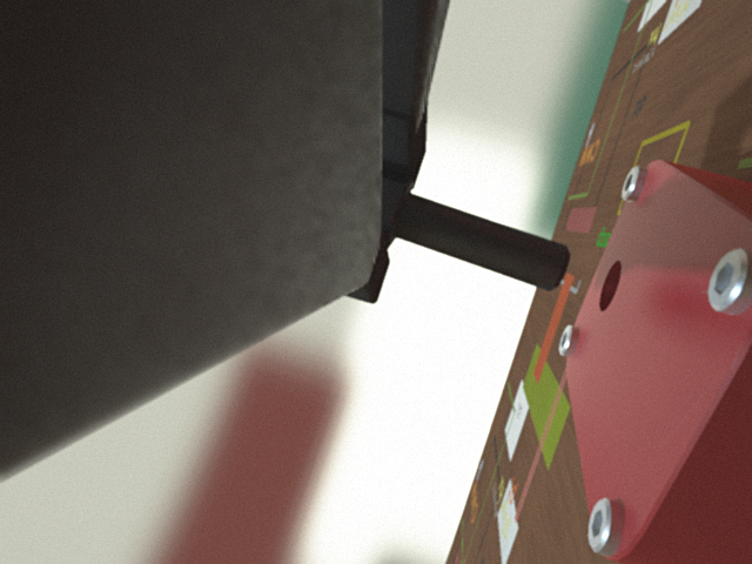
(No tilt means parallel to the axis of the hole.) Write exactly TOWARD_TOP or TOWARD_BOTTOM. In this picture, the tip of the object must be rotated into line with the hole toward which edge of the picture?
TOWARD_TOP
